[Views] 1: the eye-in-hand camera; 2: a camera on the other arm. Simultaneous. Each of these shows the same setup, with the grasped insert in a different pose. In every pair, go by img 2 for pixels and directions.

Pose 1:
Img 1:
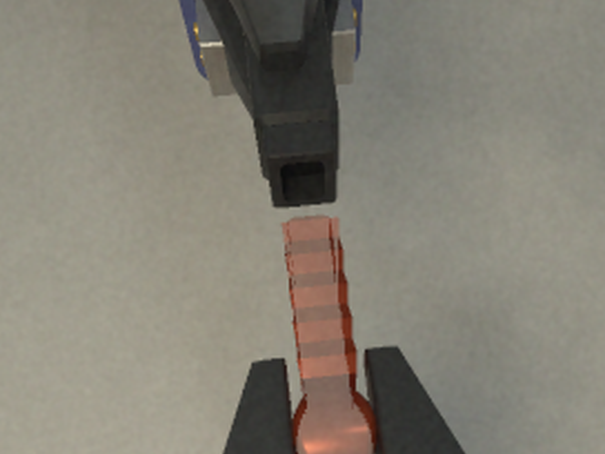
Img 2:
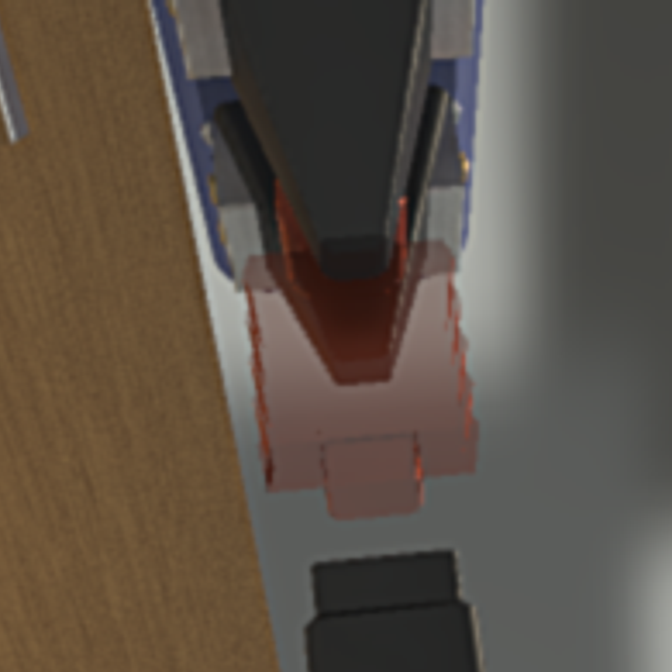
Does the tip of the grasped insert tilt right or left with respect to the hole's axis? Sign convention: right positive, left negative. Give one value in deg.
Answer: 0
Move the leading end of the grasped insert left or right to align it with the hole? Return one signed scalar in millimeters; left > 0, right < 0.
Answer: 0.0

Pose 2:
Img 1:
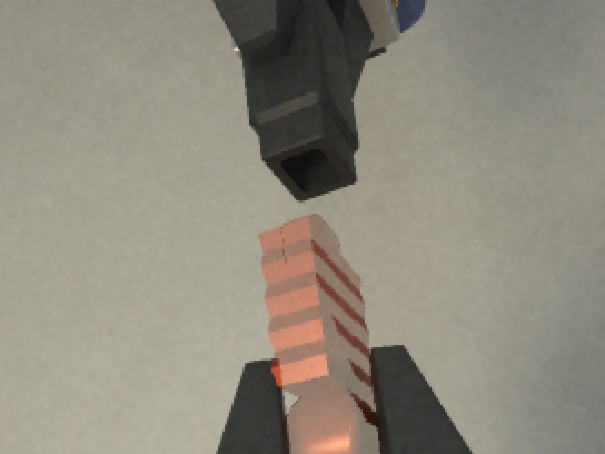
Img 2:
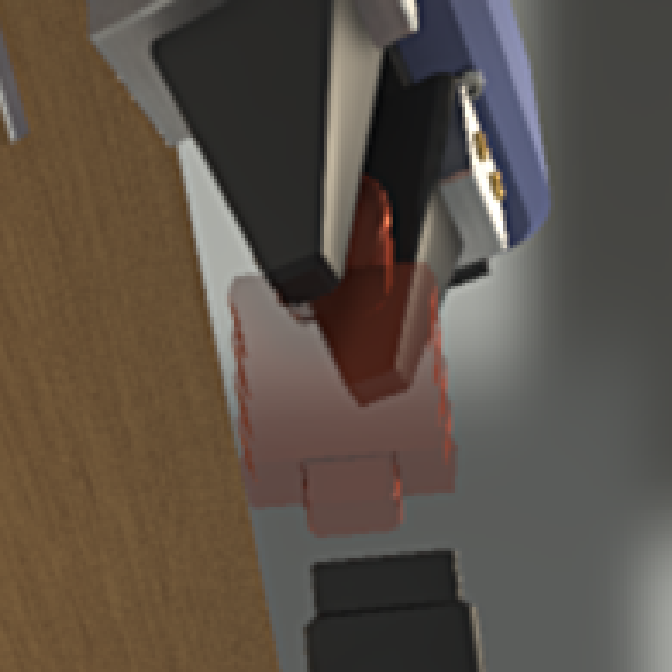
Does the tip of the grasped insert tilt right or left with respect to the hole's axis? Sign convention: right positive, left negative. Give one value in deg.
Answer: -1
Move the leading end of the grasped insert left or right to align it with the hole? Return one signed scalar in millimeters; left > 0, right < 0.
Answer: -2.9

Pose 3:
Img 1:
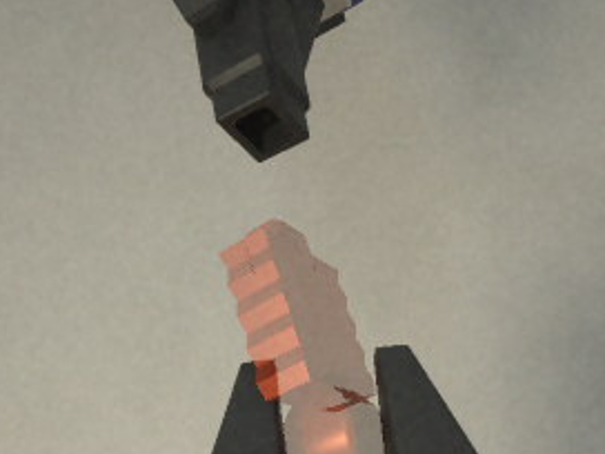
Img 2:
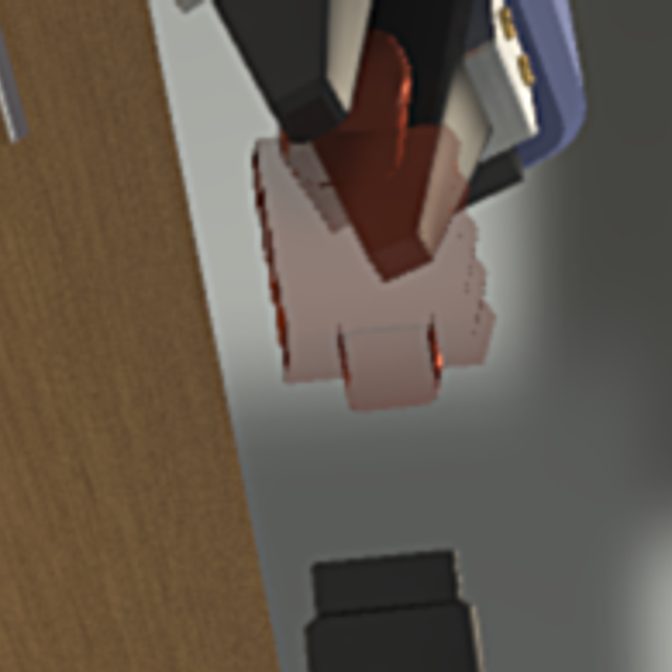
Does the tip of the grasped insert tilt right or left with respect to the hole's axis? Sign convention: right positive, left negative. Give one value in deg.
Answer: +3
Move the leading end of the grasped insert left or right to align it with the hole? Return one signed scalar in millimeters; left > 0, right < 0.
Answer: +4.3

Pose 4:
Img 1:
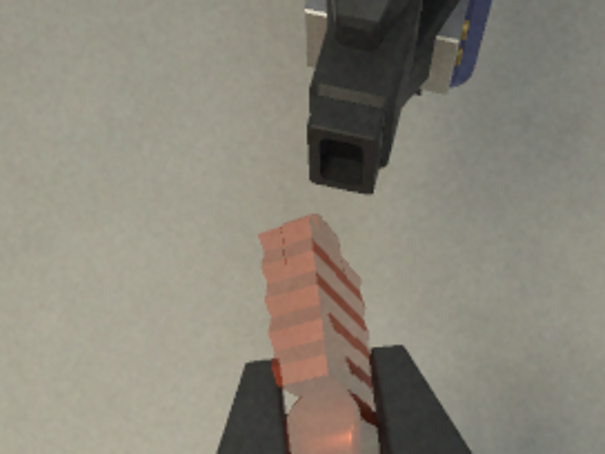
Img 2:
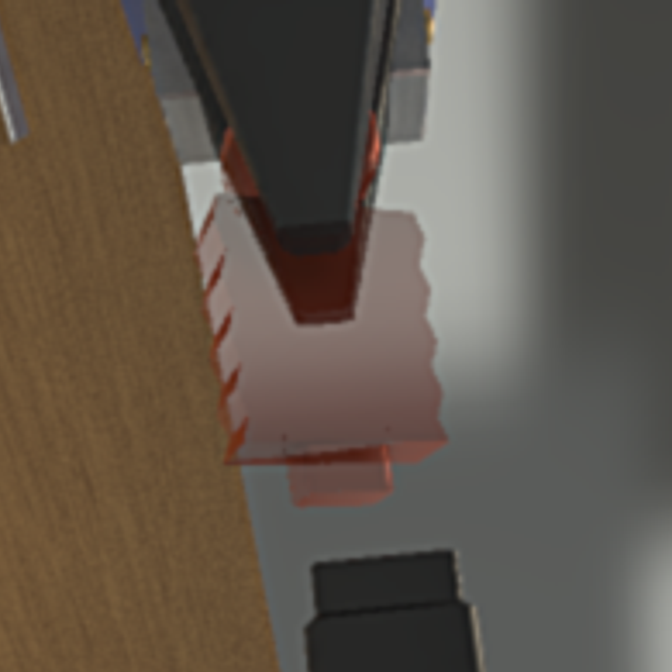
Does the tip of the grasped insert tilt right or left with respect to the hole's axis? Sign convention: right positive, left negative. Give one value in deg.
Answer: +1
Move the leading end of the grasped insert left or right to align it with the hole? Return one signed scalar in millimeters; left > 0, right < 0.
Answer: -4.1

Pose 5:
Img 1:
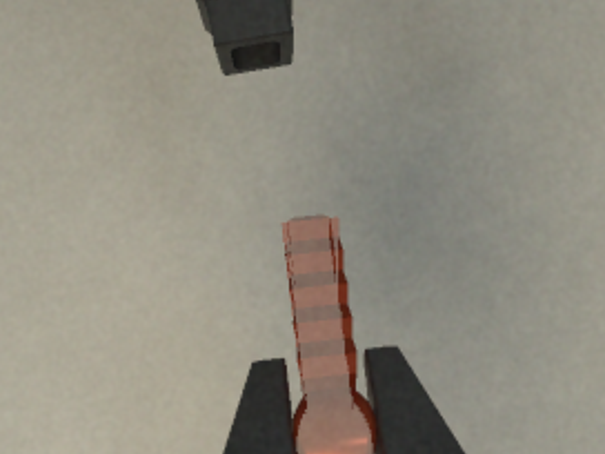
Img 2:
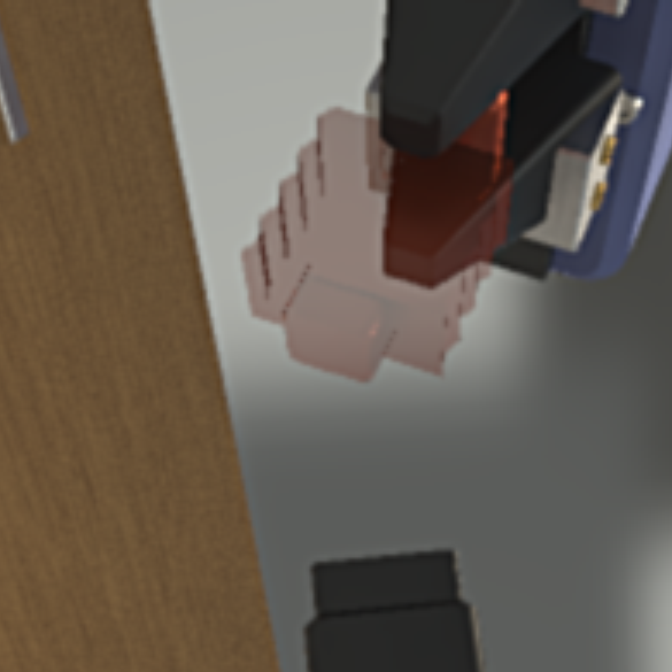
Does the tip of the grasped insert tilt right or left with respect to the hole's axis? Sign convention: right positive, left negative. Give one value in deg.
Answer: -27
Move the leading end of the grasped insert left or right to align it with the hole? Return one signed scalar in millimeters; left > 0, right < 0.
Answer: -3.9
